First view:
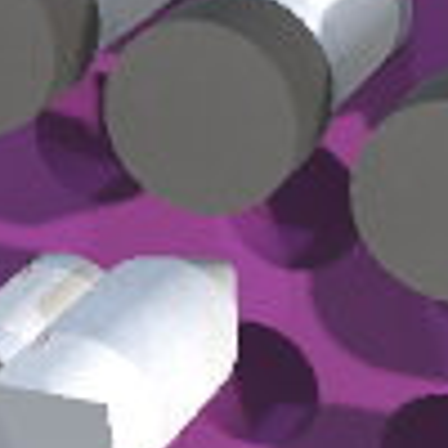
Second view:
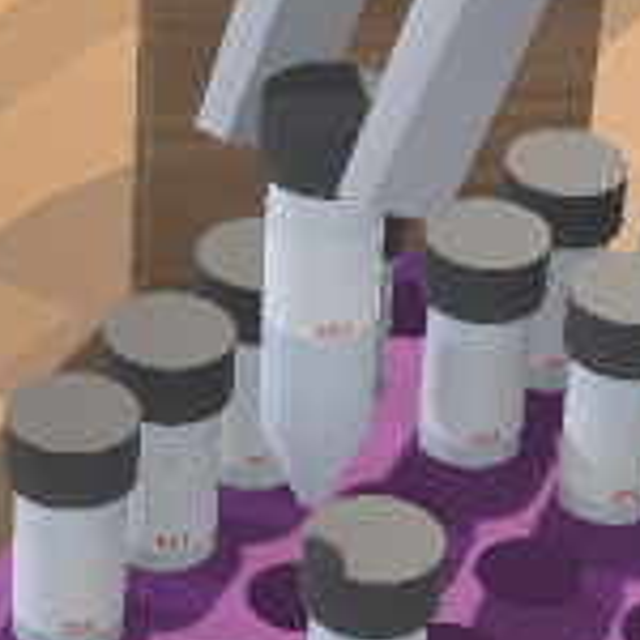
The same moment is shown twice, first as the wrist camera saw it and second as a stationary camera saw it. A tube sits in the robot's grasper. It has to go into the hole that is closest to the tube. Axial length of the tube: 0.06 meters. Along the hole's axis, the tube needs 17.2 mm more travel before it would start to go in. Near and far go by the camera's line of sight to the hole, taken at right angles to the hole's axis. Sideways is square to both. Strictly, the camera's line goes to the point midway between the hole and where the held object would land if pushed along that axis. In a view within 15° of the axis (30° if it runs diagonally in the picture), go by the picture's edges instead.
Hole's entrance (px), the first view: (291, 203)
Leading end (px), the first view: (218, 275)
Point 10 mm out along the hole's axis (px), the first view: (255, 241)
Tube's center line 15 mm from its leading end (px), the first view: (153, 339)
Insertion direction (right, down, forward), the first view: [0.49, -0.38, 0.78]
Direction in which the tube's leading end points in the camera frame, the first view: [0.50, -0.37, 0.79]
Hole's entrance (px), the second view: (301, 596)
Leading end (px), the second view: (311, 498)
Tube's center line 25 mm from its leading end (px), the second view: (319, 339)
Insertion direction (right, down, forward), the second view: [-0.04, 0.81, 0.58]
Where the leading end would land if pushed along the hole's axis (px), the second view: (304, 602)
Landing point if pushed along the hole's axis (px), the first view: (282, 208)
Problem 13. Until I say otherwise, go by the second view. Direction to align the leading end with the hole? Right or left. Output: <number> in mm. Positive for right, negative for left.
0
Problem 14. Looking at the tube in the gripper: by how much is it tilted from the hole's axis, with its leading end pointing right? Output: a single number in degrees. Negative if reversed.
+1
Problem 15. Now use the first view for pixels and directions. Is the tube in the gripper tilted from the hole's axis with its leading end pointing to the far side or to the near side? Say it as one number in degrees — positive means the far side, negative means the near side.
0
